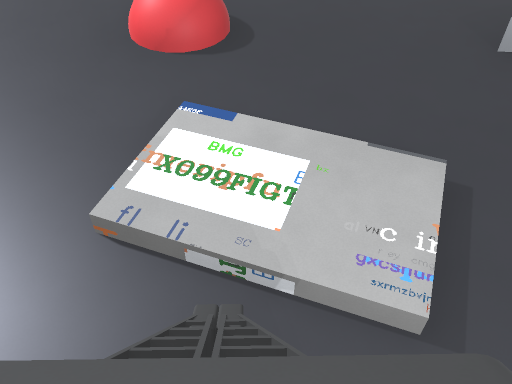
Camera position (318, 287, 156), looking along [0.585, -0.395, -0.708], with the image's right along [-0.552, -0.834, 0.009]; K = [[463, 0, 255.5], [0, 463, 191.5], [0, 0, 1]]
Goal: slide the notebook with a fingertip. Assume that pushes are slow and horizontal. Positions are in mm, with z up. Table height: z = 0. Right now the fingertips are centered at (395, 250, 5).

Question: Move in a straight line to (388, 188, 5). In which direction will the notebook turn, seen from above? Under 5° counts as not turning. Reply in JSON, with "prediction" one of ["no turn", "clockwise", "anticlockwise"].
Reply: {"prediction": "anticlockwise"}

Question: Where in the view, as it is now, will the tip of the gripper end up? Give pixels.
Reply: (361, 257)

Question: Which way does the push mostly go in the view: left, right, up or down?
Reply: right

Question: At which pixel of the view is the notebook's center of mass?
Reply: (278, 194)

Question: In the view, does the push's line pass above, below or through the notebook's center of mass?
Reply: Below it

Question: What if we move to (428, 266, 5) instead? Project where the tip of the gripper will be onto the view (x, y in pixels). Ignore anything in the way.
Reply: (140, 277)

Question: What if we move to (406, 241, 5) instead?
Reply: (224, 287)
